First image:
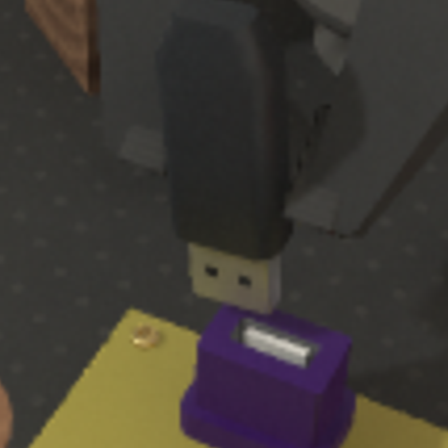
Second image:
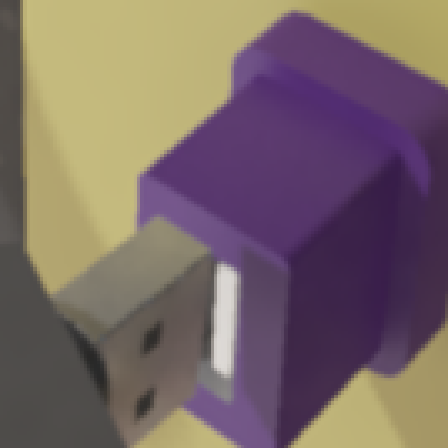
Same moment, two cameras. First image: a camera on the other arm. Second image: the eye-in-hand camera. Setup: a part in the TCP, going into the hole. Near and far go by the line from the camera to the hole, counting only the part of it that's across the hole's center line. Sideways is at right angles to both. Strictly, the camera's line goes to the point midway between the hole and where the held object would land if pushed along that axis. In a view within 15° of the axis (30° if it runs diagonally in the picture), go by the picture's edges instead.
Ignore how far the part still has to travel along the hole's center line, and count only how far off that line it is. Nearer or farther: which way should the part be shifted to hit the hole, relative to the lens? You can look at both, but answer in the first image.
Nearer
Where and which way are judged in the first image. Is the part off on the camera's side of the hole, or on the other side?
the other side
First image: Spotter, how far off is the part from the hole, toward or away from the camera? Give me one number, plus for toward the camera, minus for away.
-3.8 mm
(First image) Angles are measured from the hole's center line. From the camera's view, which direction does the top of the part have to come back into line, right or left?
Right
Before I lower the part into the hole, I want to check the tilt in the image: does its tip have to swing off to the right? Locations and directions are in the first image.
No
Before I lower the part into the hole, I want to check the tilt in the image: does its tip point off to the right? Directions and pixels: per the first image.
Yes
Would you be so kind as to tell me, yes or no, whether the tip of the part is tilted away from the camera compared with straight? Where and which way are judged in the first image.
No
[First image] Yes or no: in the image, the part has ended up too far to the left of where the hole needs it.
Yes
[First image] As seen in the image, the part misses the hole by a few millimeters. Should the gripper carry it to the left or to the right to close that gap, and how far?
To the right, 5.8 mm
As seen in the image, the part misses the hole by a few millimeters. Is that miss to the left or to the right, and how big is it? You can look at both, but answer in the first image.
To the left, 5.8 mm
